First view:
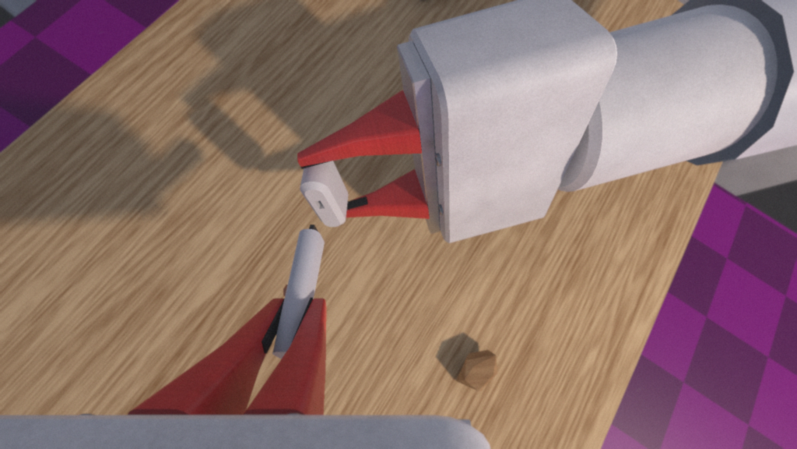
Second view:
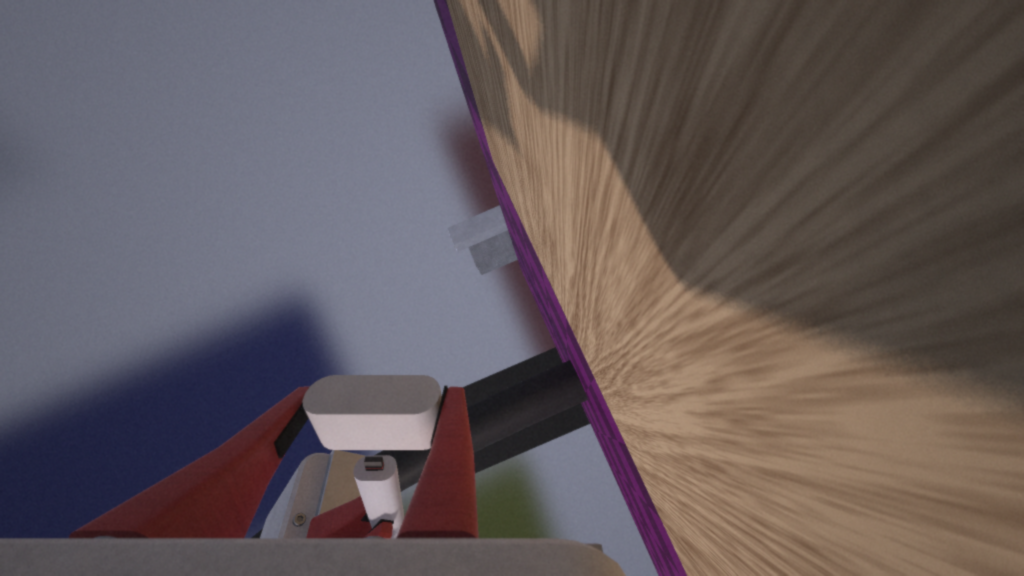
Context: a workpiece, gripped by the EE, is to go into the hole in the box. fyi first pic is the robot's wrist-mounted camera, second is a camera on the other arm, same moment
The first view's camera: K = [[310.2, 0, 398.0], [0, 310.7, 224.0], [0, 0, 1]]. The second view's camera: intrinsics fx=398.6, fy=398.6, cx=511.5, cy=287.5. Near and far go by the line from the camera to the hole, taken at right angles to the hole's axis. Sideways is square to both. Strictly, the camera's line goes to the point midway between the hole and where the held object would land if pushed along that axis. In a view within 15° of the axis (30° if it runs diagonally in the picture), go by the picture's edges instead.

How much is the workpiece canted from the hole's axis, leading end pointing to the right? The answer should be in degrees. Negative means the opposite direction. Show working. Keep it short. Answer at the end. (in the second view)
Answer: Leading end at [373, 459]
30 mm back along its center line: [384, 507]
If it were straight, that would be at [391, 507]
The difference has a component of 6.5 px to the left
At about 3.34 px/mm, that's 6.5 / 3.34 = 1.9 mm
Its back end leans asin(1.9 / 30) = 4° that way, so its leading end points to the right
So: +4
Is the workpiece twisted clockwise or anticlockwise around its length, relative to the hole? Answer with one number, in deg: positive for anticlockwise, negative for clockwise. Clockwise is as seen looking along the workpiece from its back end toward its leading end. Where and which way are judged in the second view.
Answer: -3
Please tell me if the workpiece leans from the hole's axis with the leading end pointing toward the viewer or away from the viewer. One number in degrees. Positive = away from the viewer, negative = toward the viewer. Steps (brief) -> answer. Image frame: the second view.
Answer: Leading end at [373, 459]
30 mm back along its center line: [384, 507]
If it were straight, that would be at [391, 507]
The difference has a component of 3.5 px away from the viewer
At about 2.78 px/mm, that's 3.5 / 2.78 = 1.3 mm
Its back end leans asin(1.3 / 30) = 2° that way, so its leading end points toward the viewer
So: -2
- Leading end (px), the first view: [314, 227]
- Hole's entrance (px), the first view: [319, 204]
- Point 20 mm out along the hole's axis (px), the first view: [313, 247]
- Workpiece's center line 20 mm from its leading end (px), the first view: [304, 273]
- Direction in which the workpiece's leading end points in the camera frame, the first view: [0.01, -0.81, 0.58]
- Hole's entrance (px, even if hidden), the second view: [371, 433]
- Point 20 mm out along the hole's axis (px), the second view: [385, 471]
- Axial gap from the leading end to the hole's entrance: 12.6 mm
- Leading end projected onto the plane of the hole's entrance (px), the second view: [363, 434]
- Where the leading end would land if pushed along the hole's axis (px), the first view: [318, 201]
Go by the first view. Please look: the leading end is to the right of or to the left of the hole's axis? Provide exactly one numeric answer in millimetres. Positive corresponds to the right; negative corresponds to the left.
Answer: -0.8
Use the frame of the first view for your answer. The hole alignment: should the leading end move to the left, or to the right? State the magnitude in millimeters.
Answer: 0.8 mm right
